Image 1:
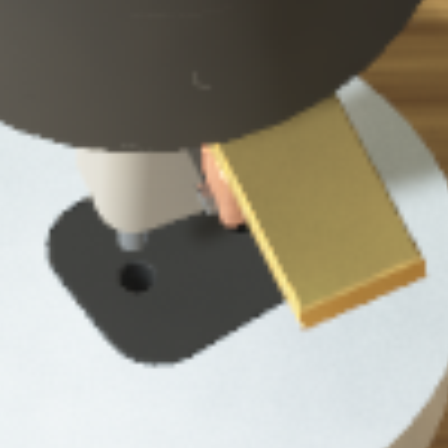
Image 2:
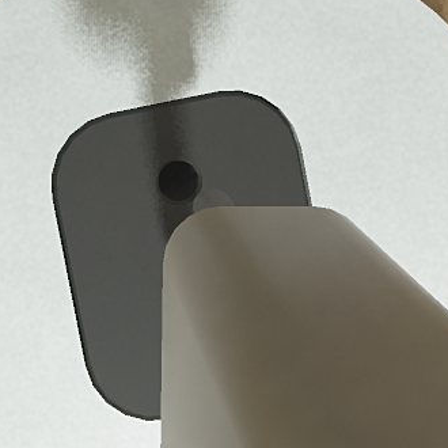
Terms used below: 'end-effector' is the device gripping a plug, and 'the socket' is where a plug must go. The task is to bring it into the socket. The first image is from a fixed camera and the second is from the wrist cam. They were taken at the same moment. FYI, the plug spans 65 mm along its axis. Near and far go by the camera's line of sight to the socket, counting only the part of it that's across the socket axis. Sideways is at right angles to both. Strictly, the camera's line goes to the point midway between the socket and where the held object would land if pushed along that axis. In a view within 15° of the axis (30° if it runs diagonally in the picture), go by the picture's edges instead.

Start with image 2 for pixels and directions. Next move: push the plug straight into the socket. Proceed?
Not yet. Roll the plug 12 deg anticlockwise, as seen from its rear end. Then slide it straight in.
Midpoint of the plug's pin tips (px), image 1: (190, 219)
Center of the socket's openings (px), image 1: (189, 246)
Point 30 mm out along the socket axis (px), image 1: (196, 142)
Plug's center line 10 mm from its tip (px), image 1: (193, 185)
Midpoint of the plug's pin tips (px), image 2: (209, 288)
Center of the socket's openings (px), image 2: (193, 256)
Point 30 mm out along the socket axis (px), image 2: (277, 420)
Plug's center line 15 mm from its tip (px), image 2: (250, 368)
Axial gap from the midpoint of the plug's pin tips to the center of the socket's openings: 7.8 mm
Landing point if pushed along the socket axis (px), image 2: (193, 256)
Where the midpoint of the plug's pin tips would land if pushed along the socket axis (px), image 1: (189, 246)

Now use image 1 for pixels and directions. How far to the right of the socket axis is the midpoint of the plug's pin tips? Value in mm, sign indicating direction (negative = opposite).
0.0
